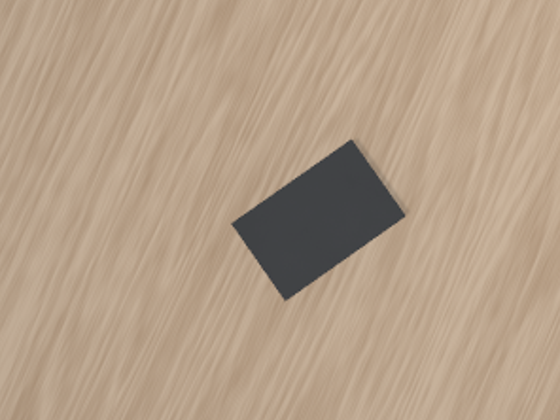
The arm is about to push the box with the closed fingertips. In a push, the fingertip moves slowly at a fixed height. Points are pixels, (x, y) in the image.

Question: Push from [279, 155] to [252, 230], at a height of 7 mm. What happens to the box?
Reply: It slides, and turns counterclockwise by about 20° (seen from above).

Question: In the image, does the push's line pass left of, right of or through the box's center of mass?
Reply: Left of it

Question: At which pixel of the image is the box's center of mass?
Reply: [318, 218]

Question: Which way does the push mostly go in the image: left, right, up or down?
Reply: down
